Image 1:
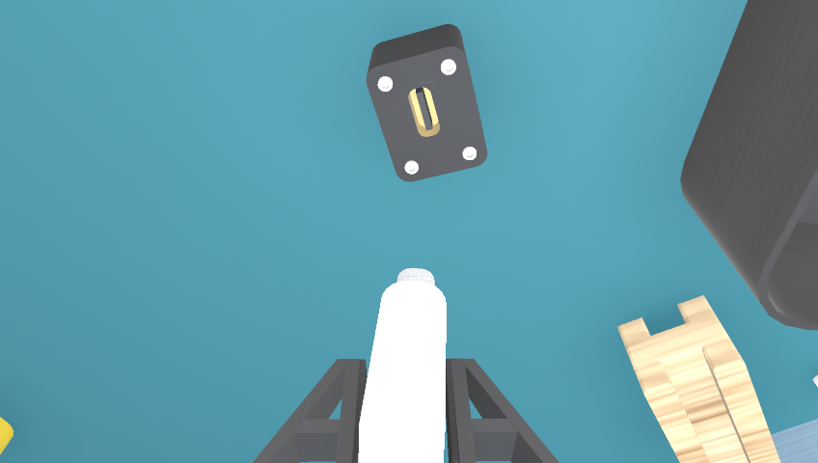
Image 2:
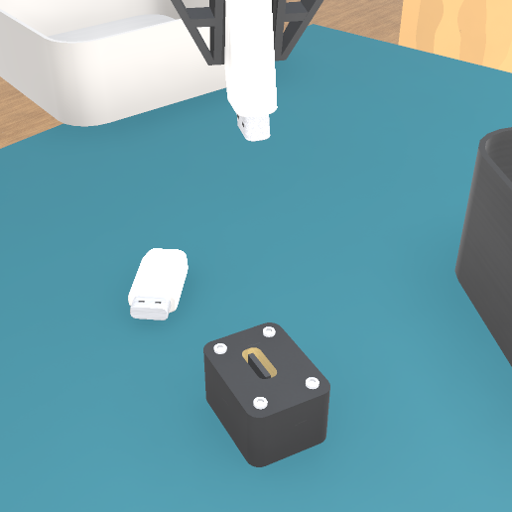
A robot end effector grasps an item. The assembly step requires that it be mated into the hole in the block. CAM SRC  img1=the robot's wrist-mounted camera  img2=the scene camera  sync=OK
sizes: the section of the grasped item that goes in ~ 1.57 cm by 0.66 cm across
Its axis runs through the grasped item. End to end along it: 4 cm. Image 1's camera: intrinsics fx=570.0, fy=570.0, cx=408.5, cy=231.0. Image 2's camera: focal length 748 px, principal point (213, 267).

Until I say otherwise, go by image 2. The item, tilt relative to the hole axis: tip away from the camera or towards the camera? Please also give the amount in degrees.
5 degrees towards
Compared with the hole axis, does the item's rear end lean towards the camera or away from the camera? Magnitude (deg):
5 degrees away
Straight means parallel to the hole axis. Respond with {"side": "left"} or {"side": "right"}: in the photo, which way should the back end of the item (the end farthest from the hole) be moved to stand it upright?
{"side": "right"}
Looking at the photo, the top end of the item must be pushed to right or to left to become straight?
right
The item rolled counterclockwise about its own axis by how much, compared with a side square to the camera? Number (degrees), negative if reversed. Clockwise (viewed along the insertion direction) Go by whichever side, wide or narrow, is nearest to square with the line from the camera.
11
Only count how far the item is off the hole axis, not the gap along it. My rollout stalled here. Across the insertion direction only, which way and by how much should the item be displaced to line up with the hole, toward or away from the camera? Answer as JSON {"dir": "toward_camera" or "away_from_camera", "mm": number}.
{"dir": "away_from_camera", "mm": 0.9}
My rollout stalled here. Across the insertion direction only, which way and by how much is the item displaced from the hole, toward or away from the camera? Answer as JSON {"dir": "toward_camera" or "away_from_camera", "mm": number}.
{"dir": "toward_camera", "mm": 0.9}
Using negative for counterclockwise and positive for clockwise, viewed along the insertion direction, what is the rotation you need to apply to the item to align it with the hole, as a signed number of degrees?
-16°
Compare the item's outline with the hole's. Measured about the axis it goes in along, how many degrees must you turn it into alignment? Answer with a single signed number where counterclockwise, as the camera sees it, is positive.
+16 degrees
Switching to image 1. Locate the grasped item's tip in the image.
(415, 303)
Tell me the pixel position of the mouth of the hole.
(424, 112)
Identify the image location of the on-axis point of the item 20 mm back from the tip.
(408, 382)
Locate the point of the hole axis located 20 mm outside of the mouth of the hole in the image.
(424, 142)
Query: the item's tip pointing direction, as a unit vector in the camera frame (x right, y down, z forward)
[0.06, -0.49, 0.87]
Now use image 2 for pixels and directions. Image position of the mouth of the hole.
(259, 363)
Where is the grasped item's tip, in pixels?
(253, 131)
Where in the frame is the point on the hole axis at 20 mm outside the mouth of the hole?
(259, 316)
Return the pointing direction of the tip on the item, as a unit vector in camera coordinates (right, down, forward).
[0.09, 0.86, 0.50]
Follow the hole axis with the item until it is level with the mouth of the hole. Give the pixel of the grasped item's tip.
(253, 364)
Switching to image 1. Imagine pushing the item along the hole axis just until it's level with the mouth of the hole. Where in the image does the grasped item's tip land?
(417, 114)
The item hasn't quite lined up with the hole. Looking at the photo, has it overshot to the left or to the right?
It has overshot to the left.
